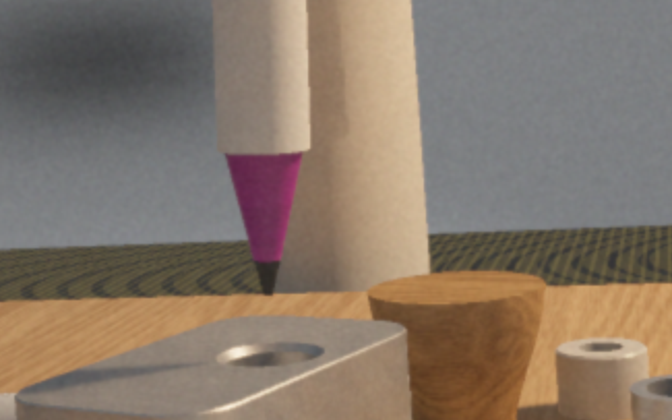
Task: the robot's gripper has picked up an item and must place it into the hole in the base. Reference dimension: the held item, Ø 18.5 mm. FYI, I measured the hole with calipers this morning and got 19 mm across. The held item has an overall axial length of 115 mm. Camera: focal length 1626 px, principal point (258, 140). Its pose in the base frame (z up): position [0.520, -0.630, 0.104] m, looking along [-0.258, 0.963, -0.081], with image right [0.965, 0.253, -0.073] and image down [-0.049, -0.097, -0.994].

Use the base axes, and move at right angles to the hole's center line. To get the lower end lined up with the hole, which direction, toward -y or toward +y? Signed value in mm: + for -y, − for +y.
-1.8

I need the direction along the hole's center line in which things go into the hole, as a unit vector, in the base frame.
[0.00, 0.00, -1.00]

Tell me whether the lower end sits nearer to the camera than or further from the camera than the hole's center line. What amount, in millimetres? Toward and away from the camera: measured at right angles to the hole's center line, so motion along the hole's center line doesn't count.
nearer, 2.0 mm

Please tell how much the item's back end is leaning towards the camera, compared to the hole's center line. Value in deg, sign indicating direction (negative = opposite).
1

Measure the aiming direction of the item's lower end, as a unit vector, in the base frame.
[-0.05, 0.01, -1.00]
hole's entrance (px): (270, 354)
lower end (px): (268, 295)
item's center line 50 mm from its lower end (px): (260, 45)
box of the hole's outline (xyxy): [223, 344, 317, 365]
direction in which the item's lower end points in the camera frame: [0.03, 0.99, 0.10]

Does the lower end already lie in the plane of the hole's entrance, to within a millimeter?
no
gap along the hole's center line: 12.4 mm
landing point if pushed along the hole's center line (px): (272, 356)
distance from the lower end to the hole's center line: 2.0 mm
